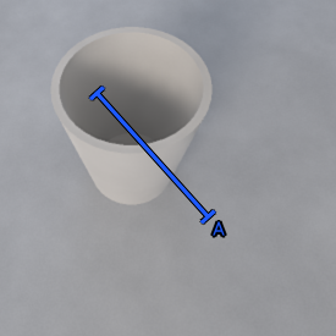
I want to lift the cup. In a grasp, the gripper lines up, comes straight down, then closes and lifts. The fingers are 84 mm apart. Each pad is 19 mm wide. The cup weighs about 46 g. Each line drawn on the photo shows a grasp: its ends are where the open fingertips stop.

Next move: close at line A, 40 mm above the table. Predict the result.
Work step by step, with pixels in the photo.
Open fingertips: (97, 93) and (208, 216)
Way in: a finger hits the cup at (73, 53).
Answer: A finger hits the cup on the way in.
